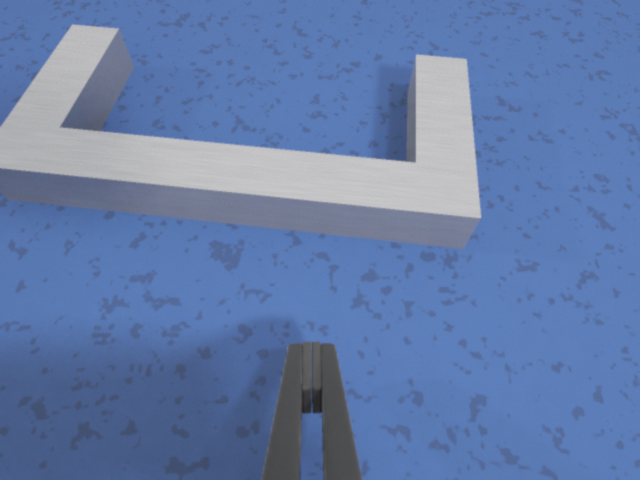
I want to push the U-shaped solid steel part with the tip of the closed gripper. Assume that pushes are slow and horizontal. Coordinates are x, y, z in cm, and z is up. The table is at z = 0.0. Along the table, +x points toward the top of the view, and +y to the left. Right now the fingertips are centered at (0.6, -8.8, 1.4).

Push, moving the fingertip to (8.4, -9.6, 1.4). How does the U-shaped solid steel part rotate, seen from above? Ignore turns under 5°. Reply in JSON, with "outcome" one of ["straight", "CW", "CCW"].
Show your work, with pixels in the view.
The push goes from (311, 352) to (334, 146).
In the view, it goes mostly up.
The center of mass is at (241, 150). Projected to the push's height, it's at (240, 142).
The push's line passes right of the center of mass.
Pushing up, right of the center of mass, turns it counterclockwise.
Answer: {"outcome": "CCW"}
